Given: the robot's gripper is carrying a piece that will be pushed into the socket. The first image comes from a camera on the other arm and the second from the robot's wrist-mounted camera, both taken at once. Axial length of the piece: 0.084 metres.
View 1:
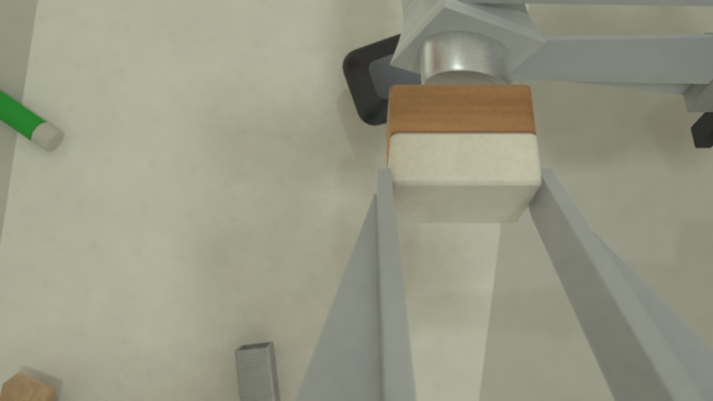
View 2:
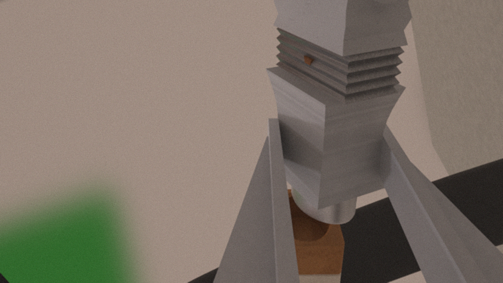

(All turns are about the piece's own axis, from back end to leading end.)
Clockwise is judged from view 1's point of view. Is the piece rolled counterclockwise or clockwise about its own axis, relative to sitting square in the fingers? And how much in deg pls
27° clockwise

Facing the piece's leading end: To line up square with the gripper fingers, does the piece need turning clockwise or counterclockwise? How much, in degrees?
27° counterclockwise

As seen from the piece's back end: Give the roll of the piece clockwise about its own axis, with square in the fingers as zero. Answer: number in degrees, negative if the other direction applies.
-27

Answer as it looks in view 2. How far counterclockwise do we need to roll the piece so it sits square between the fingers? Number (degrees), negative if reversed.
-27
